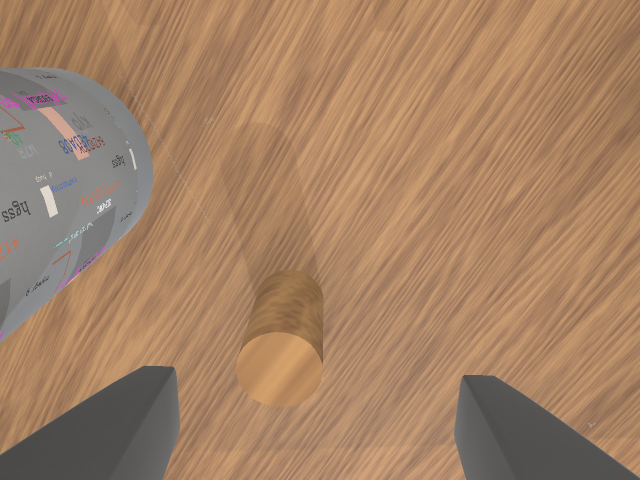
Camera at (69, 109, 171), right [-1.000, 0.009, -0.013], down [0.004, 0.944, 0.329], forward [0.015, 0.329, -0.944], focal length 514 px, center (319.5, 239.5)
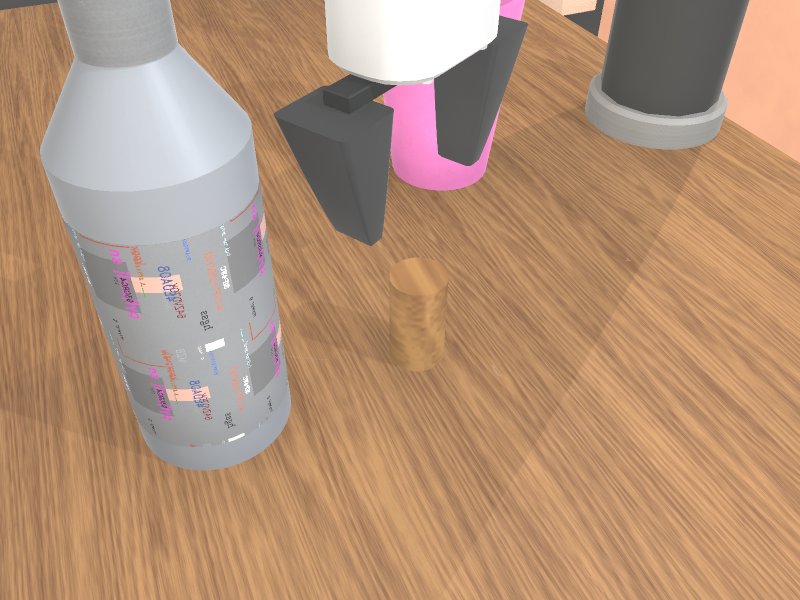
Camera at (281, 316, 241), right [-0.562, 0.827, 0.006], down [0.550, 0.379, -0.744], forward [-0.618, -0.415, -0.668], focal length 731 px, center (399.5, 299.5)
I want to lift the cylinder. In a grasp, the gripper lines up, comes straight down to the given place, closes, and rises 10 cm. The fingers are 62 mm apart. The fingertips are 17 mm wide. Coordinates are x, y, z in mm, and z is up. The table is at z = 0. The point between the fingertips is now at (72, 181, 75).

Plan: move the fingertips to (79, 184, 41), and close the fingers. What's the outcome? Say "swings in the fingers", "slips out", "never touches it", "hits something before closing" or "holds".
holds
